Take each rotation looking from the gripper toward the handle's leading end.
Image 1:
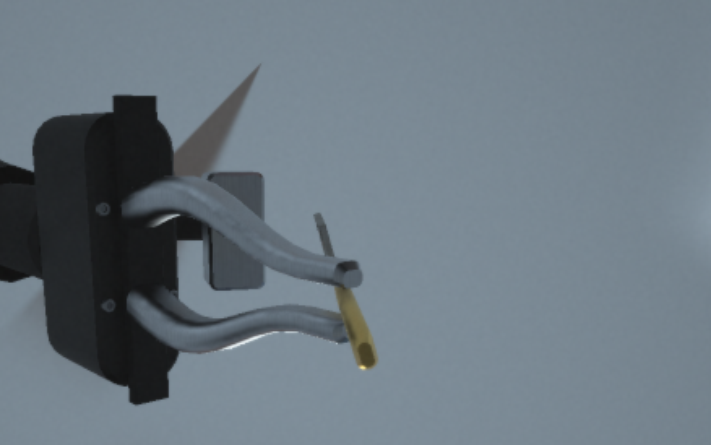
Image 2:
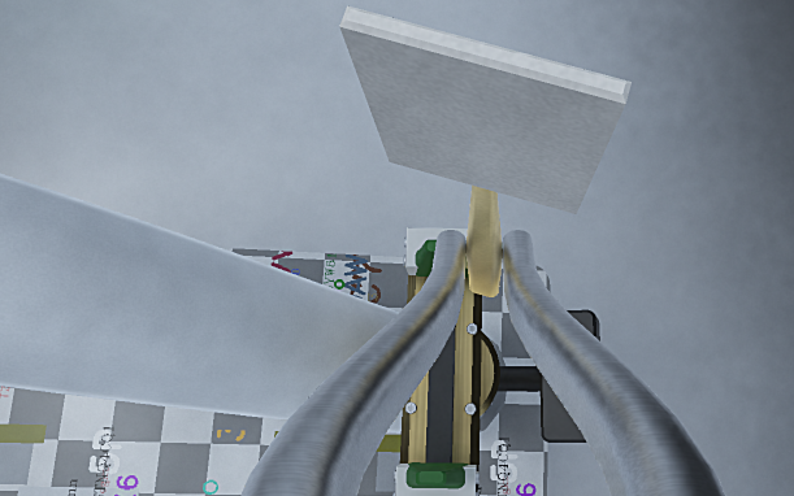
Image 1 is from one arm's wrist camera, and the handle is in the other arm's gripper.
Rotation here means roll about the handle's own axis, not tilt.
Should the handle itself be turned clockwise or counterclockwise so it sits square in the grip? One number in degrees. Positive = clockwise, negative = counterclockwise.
-16.2
